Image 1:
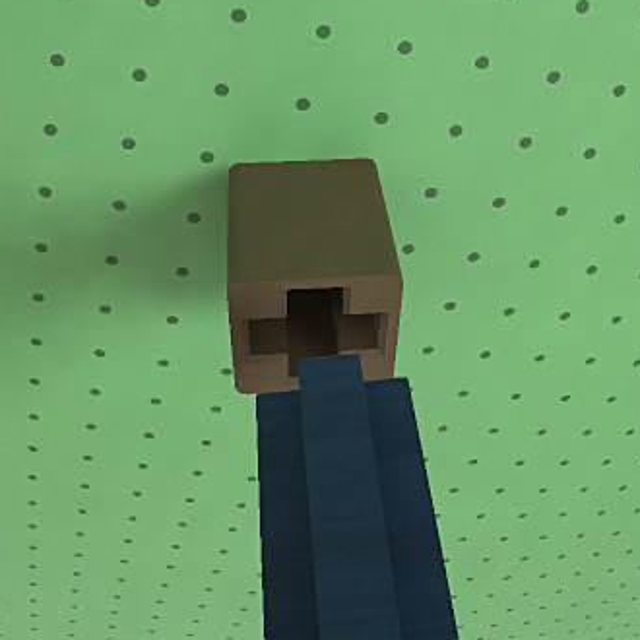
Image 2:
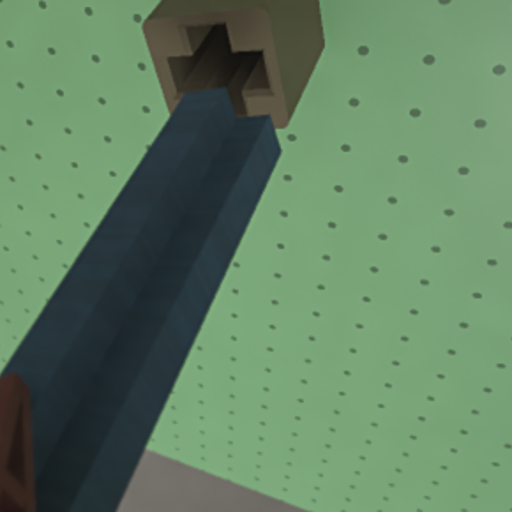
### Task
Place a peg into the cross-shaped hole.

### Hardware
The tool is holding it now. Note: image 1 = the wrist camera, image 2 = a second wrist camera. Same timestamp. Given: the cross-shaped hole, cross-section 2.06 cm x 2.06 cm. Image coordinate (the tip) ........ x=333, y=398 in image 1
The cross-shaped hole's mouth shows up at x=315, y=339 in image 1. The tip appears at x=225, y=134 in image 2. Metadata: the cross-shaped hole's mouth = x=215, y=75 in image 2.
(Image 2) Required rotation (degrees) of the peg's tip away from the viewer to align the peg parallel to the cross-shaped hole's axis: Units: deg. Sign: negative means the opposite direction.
0.1
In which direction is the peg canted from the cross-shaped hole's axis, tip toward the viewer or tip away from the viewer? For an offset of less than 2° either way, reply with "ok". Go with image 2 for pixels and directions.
ok
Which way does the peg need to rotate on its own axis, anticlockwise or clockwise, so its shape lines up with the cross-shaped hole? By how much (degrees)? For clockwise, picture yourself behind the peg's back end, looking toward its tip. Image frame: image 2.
Clockwise, 5.4°
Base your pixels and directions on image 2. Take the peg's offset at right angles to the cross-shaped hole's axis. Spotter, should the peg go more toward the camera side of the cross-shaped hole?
No
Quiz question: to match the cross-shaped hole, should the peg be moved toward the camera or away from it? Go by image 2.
Away from it
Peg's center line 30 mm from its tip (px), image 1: x=356, y=599
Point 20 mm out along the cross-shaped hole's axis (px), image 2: x=178, y=134
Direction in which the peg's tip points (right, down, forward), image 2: [0.41, -0.69, 0.60]
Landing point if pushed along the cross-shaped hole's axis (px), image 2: x=257, y=77
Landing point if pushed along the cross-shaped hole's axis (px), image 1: x=321, y=300
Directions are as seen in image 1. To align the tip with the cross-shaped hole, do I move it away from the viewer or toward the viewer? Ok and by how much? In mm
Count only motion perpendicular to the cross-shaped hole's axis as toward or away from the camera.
Away, 8 mm
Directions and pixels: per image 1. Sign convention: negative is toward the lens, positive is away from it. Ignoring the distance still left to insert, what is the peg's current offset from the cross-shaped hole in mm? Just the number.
-8
